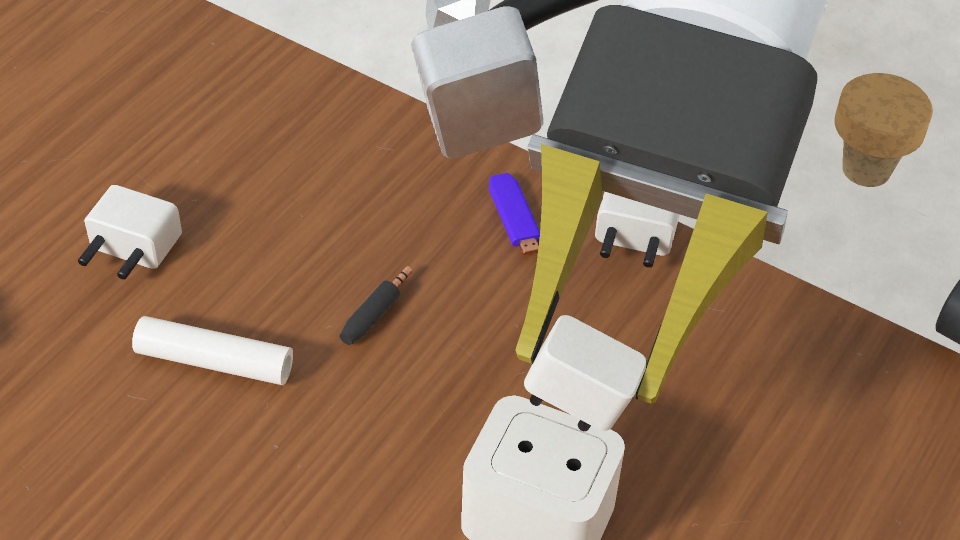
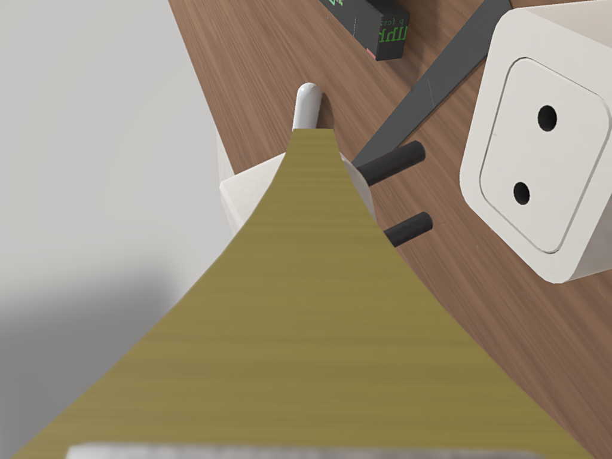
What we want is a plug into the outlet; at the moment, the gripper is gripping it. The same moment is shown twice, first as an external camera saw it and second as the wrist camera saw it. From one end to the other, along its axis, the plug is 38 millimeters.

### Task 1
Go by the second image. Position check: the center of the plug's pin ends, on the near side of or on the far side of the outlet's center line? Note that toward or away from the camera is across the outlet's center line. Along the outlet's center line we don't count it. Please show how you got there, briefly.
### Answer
The second image: tip at x=425, y=186, outlet at x=533, y=157
The first image: tip at x=558, y=414, outlet at x=549, y=455
Let g be the gap along the axis, d the offset away from the second image's camera, and s the offset downward in the second image
s ≈ 1.4 mm
In the second image it looks 21.1 mm out along the axis: 0.76 g + 0.65 d = 21.1
In the first image it looks 14.7 mm out along the axis: 0.57 g - 0.76 d + 0.31 s = 14.7
Solving: g = 26.7 mm, d = 1.2 mm
Answer: far side
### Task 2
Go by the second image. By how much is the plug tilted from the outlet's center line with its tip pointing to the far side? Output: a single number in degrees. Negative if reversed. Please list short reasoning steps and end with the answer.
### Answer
Tip at x=425, y=186
10 mm back along its center line: x=383, y=207
If it were straight, that would be at x=382, y=195
The difference has a component of 2.6 px to the far side
At about 2.09 px/mm, that's 2.6 / 2.09 = 1.2 mm
Its back end leans asin(1.2 / 10) = 7° that way, so its tip points to the near side
Answer: -7
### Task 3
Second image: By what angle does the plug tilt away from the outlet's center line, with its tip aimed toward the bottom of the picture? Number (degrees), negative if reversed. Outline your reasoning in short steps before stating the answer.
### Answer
Tip at x=425, y=186
10 mm back along its center line: x=383, y=207
If it were straight, that would be at x=382, y=195
The difference has a component of 11.7 px toward the bottom of the picture
At about 4.91 px/mm, that's 11.7 / 4.91 = 2.4 mm
Its back end leans asin(2.4 / 10) = 14° that way, so its tip points toward the top of the picture
Answer: -14
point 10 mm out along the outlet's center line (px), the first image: x=551, y=439
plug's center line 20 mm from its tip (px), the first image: x=578, y=384
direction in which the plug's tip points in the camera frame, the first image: [-0.29, 0.58, 0.76]
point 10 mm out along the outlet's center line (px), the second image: x=495, y=165
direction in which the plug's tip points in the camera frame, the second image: [0.89, -0.43, 0.14]
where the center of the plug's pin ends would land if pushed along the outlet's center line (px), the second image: x=531, y=164
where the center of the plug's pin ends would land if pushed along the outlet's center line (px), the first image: x=554, y=457
